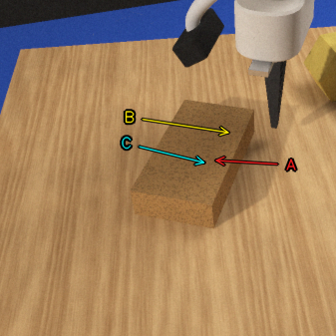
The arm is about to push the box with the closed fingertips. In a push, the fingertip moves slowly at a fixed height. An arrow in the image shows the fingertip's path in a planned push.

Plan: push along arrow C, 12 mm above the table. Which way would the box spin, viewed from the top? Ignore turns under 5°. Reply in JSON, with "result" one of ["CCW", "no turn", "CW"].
{"result": "no turn"}
